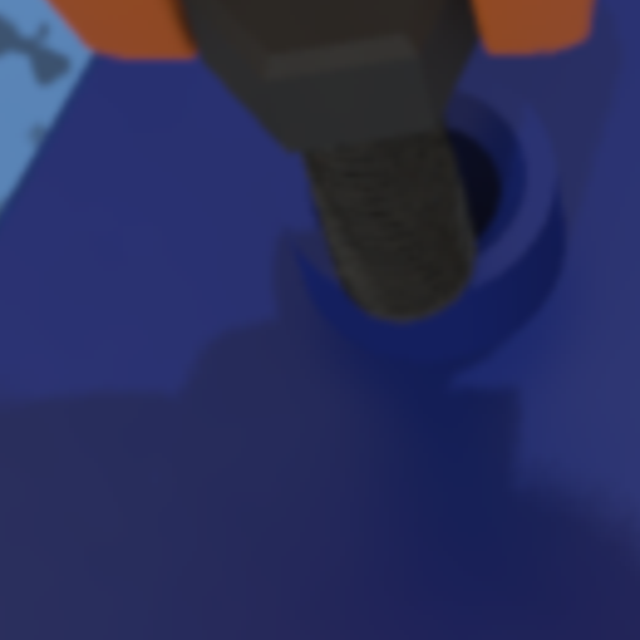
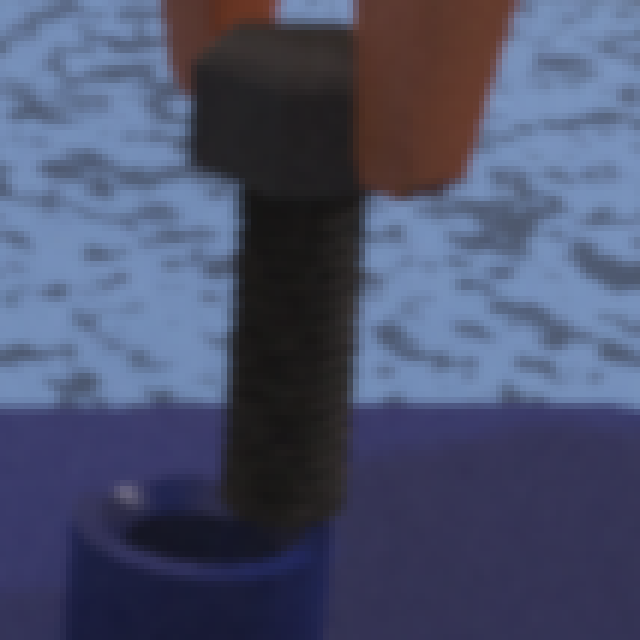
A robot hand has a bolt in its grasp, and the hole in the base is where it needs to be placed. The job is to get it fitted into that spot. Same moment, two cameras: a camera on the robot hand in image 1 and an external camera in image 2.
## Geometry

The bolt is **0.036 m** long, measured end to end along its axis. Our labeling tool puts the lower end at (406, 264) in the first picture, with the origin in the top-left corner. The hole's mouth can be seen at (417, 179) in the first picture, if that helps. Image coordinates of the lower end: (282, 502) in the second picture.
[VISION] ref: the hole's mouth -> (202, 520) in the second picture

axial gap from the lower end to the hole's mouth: 0.3 mm
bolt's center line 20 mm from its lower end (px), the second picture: (298, 256)
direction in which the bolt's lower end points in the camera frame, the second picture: [-0.06, 0.97, 0.25]
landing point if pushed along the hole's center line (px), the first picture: (407, 266)
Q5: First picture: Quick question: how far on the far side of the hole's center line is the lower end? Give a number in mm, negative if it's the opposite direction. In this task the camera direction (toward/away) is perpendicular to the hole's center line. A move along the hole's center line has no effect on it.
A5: -6.7
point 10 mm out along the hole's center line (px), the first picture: (399, 105)
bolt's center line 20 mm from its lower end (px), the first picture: (365, 105)
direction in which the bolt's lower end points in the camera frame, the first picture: [0.00, 0.49, 0.87]
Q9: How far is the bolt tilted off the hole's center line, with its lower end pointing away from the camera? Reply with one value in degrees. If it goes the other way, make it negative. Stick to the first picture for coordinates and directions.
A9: -2
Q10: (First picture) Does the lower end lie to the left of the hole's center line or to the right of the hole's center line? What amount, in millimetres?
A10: 2.2 mm left
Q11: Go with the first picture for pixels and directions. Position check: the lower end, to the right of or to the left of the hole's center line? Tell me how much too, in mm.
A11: 2.2 mm left
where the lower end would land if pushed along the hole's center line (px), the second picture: (281, 506)
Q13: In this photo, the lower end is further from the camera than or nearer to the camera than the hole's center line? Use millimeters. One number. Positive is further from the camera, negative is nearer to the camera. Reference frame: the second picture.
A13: 3.9
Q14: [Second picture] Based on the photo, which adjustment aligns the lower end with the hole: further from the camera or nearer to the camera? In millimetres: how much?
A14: 3.9 mm nearer
